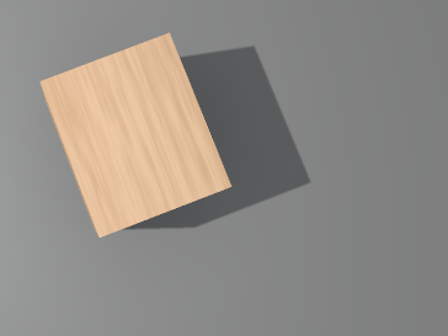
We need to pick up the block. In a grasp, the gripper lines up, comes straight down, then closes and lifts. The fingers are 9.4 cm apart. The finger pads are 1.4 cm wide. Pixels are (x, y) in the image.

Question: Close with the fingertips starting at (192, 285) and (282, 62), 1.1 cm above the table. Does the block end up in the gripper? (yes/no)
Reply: no
